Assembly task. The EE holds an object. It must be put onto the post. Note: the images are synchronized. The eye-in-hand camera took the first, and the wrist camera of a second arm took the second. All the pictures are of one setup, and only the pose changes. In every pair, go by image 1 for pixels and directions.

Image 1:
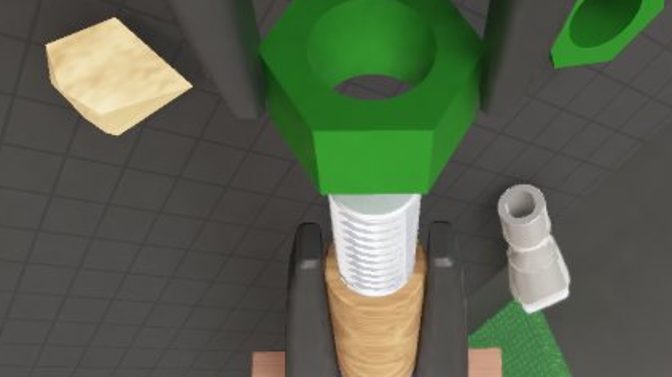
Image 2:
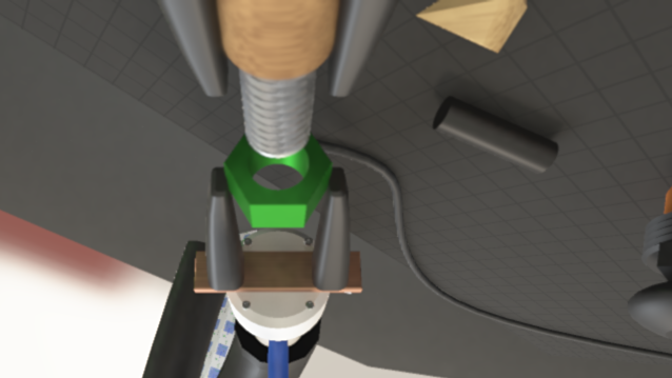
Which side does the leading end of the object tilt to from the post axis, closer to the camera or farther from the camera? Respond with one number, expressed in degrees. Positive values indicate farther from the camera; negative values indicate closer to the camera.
0

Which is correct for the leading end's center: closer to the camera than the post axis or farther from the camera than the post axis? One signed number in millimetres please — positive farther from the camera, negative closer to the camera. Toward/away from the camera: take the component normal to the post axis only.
0.0

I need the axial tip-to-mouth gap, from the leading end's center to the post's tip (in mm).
17.3 mm

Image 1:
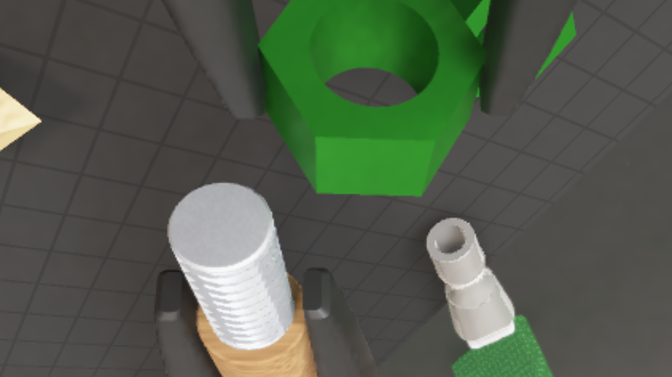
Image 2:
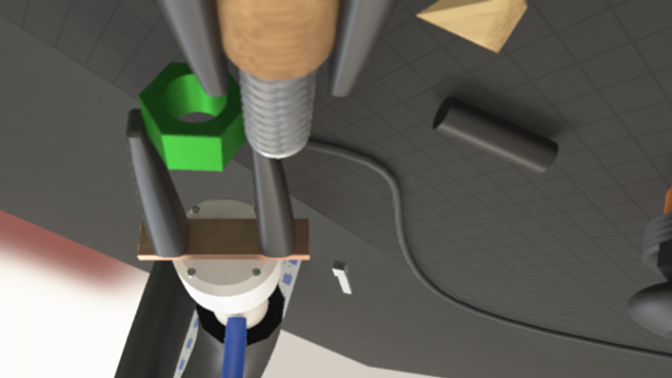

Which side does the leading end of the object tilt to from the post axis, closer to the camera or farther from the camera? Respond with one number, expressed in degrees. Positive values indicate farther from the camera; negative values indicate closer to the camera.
6

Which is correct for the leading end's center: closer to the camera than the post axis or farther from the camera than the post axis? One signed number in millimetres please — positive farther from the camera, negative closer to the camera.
12.9

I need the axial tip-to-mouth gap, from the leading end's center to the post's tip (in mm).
7.1 mm

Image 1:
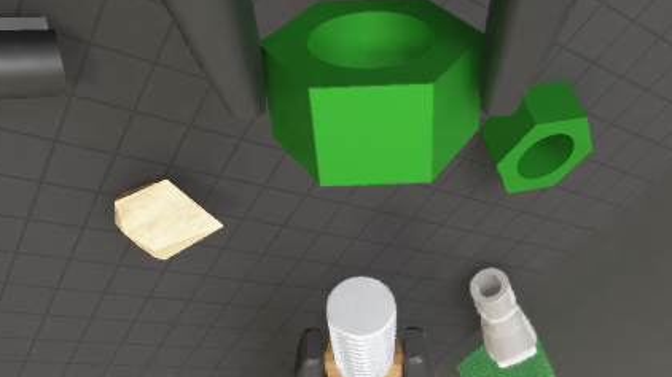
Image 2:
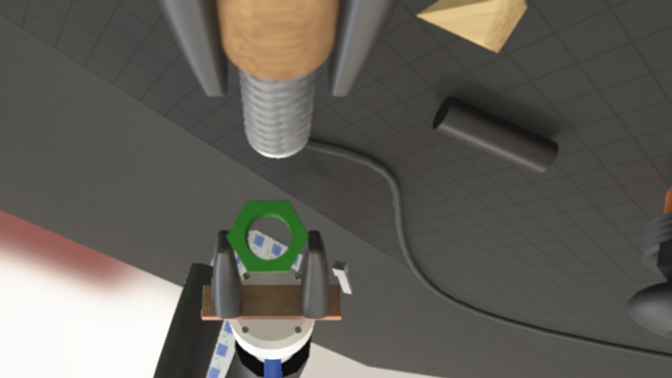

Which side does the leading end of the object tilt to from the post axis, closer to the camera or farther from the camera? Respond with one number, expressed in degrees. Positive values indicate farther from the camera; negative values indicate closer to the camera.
-21

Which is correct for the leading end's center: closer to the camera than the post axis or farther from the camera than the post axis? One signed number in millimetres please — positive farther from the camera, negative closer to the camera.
-2.6

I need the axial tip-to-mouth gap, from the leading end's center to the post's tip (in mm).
72.6 mm

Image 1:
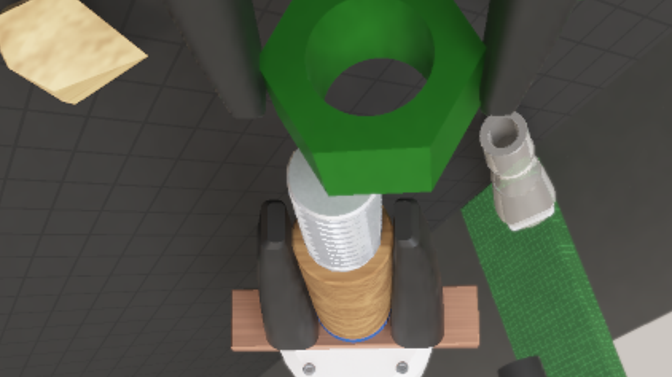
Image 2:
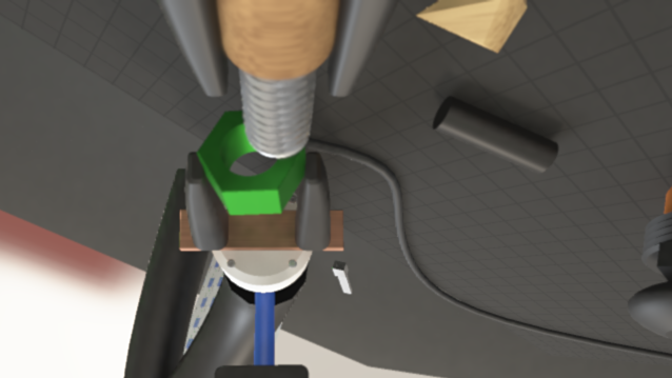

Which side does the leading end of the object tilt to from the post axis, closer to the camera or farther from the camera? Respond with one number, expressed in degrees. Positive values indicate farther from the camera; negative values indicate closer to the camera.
-1

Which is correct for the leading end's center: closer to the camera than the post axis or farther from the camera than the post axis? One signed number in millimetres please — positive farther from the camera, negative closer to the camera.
3.9

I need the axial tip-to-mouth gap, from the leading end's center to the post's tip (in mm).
16.1 mm

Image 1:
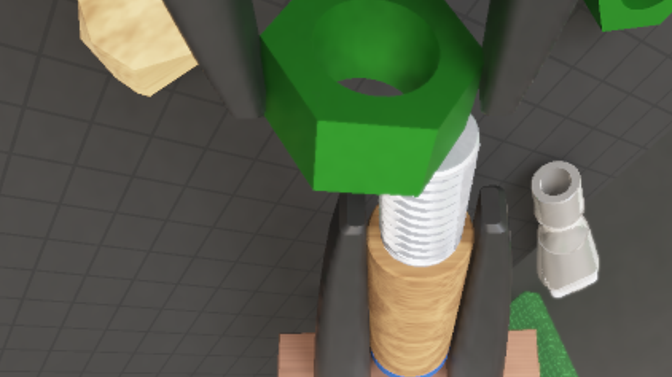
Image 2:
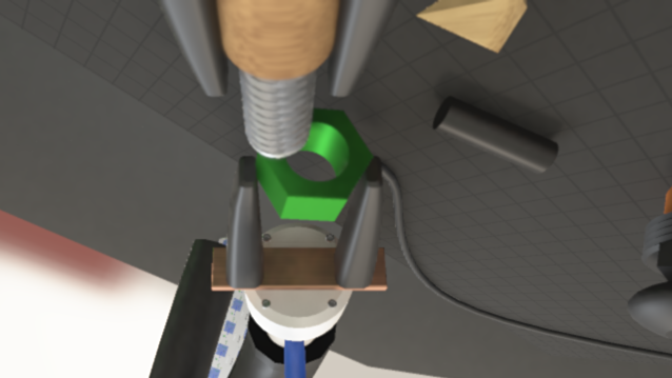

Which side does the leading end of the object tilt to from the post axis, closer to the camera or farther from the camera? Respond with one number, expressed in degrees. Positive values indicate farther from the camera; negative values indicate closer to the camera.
-3

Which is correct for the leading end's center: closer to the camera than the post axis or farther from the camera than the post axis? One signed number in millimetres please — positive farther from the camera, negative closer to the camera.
-3.4

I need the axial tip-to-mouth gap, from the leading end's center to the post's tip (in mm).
6.7 mm
